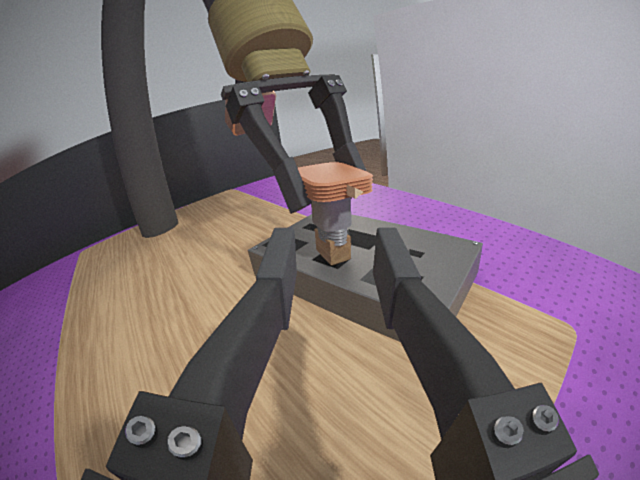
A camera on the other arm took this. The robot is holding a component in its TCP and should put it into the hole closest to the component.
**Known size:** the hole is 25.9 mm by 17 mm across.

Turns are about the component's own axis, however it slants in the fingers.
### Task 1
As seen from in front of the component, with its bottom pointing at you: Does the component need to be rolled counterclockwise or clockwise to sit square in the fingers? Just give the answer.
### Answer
Clockwise
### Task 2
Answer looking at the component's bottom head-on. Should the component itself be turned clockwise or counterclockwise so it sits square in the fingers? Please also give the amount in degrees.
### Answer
10.7° clockwise
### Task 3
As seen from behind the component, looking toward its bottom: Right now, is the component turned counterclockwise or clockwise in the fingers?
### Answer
Clockwise
